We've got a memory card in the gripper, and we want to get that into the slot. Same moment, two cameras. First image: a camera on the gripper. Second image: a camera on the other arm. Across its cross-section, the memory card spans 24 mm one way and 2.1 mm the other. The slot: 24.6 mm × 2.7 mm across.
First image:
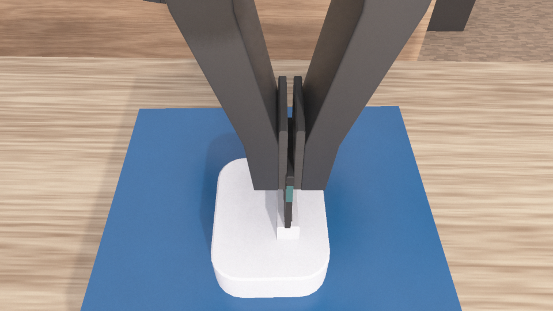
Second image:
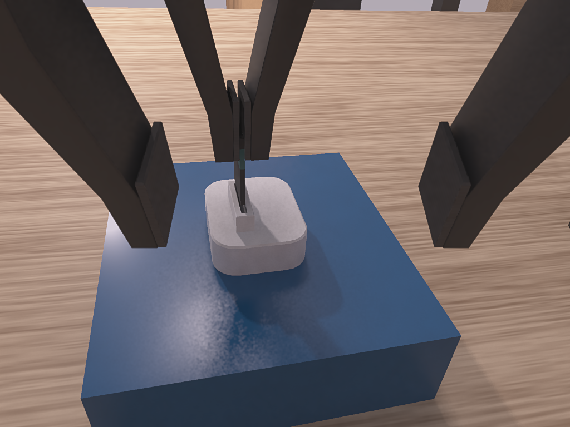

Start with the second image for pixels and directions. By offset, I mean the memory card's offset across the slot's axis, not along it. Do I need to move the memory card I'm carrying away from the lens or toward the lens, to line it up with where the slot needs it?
I need to move it toward the lens.
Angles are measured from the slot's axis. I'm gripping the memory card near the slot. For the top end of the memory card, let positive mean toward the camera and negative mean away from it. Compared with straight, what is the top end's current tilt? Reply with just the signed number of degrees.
-3
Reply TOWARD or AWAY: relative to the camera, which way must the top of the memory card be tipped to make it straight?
TOWARD
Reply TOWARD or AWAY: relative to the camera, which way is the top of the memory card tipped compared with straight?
AWAY
